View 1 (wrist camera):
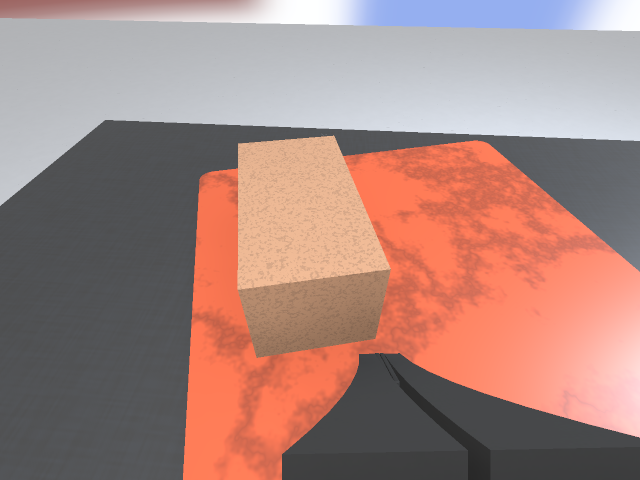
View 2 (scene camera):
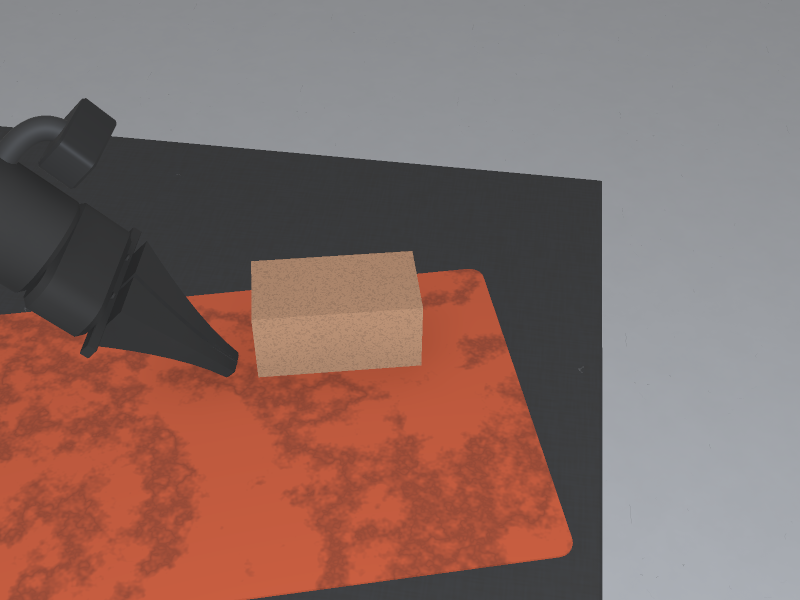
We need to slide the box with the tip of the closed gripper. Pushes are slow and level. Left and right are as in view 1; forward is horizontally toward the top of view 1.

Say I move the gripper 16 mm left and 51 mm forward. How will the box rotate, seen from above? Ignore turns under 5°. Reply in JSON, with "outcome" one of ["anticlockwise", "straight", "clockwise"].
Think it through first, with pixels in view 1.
The push goes from [379, 361] to [336, 269].
In view 1, it goes mostly up.
The center of mass is at [300, 232]. Projected to the push's height, it's at [301, 254].
The push's line passes right of the center of mass.
Pushing up, right of the center of mass, turns it counterclockwise.
Answer: {"outcome": "anticlockwise"}

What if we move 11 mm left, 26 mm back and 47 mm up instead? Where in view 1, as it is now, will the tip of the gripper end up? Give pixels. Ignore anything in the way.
[371, 372]

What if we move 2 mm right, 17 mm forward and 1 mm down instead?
[377, 326]

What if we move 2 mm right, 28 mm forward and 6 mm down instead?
[374, 311]
